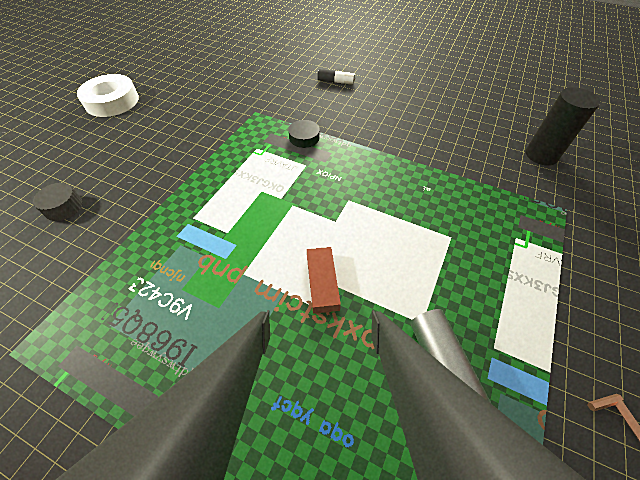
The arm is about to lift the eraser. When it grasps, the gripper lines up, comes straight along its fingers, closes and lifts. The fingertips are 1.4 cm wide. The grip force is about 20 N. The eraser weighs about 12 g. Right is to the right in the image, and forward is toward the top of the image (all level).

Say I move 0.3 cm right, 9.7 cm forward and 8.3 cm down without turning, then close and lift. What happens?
The fingers miss it, and close on air.

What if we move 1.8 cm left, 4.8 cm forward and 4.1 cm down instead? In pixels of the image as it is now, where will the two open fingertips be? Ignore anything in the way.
(255, 277) and (329, 278)

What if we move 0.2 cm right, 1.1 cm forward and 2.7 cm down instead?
(281, 323) and (367, 323)
